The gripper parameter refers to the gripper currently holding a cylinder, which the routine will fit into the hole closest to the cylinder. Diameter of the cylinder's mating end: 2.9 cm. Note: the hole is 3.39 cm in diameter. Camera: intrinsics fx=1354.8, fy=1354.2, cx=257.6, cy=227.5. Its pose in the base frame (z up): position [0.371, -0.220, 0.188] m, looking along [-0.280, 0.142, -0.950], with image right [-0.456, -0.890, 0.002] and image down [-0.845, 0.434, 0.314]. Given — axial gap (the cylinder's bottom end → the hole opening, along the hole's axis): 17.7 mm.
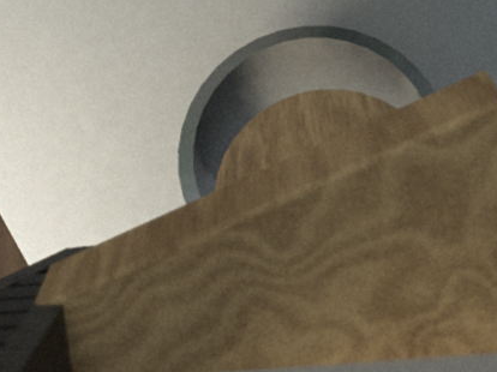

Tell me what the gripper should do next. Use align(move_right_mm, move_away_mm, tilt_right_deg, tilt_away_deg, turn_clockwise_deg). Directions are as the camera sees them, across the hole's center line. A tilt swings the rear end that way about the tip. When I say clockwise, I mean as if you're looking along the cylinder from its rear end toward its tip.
align(-1.0, -0.4, 0, 0, 0)
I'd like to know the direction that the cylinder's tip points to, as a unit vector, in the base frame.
[0.00, 0.00, -1.00]
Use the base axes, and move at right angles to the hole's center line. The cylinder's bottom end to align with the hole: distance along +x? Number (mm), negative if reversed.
1
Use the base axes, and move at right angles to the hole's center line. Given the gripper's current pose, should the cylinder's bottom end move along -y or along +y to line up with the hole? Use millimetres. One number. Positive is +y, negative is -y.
1
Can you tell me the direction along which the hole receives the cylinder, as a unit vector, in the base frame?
[0.00, 0.00, -1.00]
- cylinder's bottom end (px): (329, 202)
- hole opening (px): (315, 162)
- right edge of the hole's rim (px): (437, 141)
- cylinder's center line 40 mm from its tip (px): (350, 323)
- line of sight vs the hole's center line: 16°
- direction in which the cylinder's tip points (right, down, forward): [0.00, -0.31, 0.95]
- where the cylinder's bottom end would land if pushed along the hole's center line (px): (322, 164)
